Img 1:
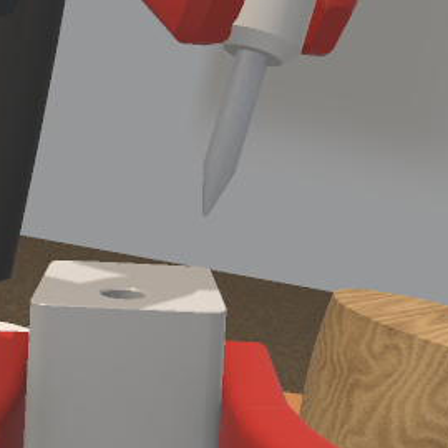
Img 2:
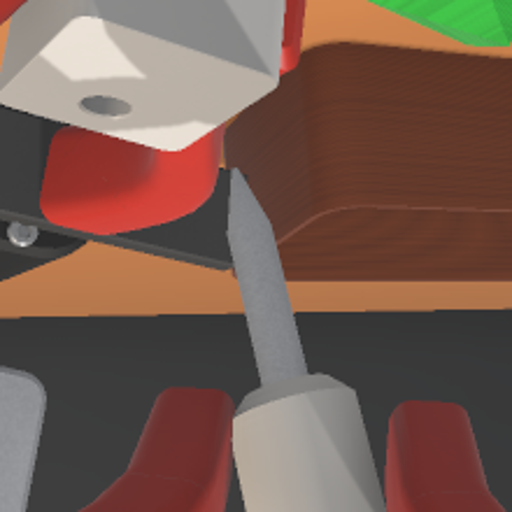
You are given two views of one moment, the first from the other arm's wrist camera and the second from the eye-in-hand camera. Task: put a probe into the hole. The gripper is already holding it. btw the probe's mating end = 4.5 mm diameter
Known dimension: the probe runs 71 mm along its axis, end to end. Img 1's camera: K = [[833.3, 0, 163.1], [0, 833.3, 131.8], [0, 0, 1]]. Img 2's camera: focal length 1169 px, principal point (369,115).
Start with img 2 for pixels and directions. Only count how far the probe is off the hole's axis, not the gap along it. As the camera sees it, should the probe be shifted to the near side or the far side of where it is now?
the far side
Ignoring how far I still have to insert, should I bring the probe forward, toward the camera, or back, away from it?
I should bring it back.
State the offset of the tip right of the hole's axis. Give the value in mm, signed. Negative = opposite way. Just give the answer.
14.1
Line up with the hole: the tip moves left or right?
left
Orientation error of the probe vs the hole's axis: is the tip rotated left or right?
left
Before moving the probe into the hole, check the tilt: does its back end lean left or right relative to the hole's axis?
right
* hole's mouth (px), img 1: (123,292)
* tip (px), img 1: (204,216)
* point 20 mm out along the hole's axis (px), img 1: (132,127)
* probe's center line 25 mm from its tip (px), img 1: (256,43)
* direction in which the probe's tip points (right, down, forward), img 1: [-0.30, 0.95, -0.13]
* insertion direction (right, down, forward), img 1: [-0.05, 1.00, 0.04]
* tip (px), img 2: (234,169)
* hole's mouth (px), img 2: (106,107)
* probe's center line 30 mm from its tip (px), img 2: (304,459)
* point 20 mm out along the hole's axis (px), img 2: (79,285)
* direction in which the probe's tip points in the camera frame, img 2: [-0.26, -0.88, 0.39]
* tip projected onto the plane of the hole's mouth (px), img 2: (241,98)
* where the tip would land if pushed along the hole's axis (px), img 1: (201,275)
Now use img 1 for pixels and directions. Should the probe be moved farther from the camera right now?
No
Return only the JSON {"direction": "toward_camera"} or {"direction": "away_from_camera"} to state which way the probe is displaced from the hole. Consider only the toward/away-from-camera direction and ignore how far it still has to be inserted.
{"direction": "away_from_camera"}
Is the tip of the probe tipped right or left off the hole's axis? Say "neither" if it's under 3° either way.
left
